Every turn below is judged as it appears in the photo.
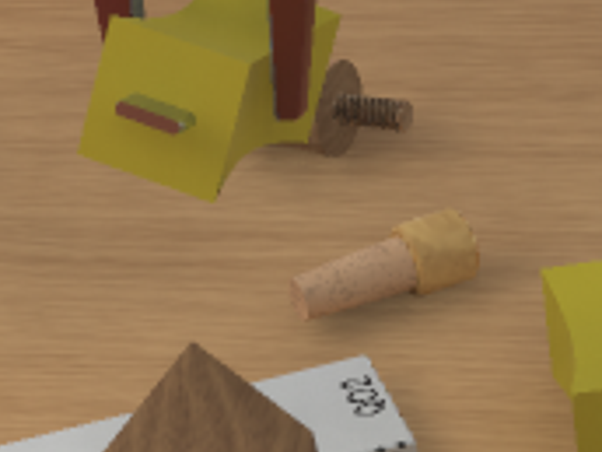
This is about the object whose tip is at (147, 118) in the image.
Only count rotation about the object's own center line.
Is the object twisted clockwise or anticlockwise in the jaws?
clockwise
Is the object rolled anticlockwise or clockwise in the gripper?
clockwise
